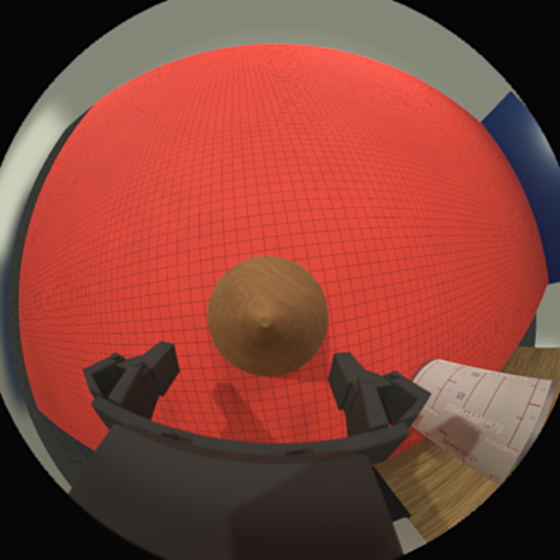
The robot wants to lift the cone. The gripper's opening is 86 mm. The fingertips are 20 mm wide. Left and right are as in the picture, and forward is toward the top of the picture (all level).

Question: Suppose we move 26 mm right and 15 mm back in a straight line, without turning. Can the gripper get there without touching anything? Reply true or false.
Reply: true
